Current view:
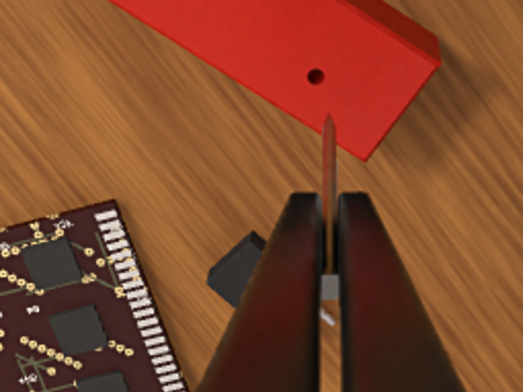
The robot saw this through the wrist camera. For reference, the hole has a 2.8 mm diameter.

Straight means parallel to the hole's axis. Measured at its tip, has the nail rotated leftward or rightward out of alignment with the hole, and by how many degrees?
Leftward, 2.4°

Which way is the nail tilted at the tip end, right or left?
Left

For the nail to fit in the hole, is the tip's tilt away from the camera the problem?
No

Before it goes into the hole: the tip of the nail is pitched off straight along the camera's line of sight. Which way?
Toward the lens

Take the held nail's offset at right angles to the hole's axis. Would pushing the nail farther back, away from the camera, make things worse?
Yes

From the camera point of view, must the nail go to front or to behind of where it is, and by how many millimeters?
To front, 1.3 mm

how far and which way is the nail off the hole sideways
2.4 mm right

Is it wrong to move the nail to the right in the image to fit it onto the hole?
Yes

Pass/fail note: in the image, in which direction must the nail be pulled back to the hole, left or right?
Left
